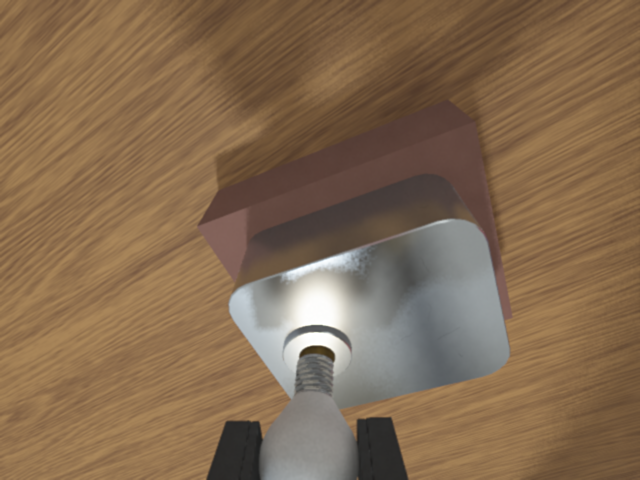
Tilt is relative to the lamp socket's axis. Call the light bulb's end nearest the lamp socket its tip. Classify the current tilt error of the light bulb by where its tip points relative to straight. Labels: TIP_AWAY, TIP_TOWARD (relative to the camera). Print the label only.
TIP_TOWARD
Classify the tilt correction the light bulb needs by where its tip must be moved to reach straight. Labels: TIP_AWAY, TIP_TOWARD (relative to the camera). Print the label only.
TIP_AWAY
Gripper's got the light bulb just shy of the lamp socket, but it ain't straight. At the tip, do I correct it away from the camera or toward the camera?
Away
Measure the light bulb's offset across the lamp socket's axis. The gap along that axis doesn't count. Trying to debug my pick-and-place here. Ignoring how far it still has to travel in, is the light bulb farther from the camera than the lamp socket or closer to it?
Closer
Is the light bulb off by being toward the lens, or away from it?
Toward the lens, 6 mm.
